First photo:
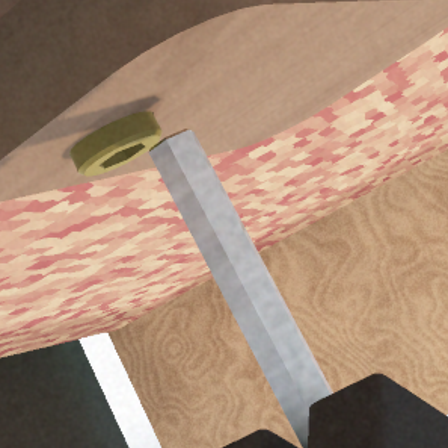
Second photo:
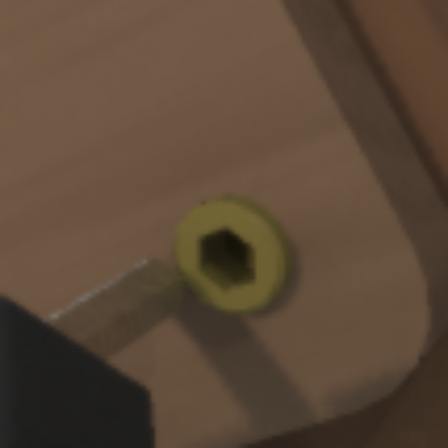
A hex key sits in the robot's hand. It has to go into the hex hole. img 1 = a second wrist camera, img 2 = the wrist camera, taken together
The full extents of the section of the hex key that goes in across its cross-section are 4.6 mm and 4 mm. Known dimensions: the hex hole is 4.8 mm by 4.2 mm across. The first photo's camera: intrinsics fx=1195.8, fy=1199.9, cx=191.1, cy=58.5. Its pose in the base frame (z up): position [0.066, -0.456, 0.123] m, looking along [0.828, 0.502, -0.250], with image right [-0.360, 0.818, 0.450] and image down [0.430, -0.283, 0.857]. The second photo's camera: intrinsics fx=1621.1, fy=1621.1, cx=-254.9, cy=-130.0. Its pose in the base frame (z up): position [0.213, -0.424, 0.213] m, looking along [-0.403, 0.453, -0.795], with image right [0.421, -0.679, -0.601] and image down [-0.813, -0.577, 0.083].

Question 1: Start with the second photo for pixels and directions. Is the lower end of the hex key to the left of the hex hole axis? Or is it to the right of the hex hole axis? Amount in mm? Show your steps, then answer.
Tip at [158, 287], hex hole at [226, 259]
Gap along the axis ≈ 1.2 mm
Pushed straight in, it lands at [164, 282]
Its miss has a component of 61.5 px to the left
Scale that way ≈ 13.58 px/mm
Offset = 61.5 / 13.58 = 4.5 mm
Answer: Left, 4.5 mm

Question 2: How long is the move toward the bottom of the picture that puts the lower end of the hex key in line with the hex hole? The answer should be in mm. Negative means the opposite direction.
-2.7

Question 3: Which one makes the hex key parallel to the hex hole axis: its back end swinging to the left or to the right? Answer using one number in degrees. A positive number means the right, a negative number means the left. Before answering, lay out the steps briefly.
Tip at [158, 287]
10 mm back along its center line: [97, 325]
If it were straight, that would be at [99, 329]
The difference has a component of 2.0 px to the left
At about 14.05 px/mm, that's 2.0 / 14.05 = 0.1 mm
Its back end leans asin(0.1 / 10) = 1° that way, so its tip points to the right
Answer: 1
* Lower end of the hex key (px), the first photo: [170, 139]
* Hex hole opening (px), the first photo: [122, 156]
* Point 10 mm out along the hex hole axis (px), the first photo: [173, 259]
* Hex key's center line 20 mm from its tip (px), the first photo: [283, 354]
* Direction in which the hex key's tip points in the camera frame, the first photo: [-0.47, -0.86, 0.23]
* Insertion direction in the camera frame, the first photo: [-0.45, -0.86, 0.25]
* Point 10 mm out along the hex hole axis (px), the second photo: [171, 300]
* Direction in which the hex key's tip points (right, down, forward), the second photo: [0.61, -0.06, 0.79]
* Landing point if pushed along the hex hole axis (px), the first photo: [163, 126]
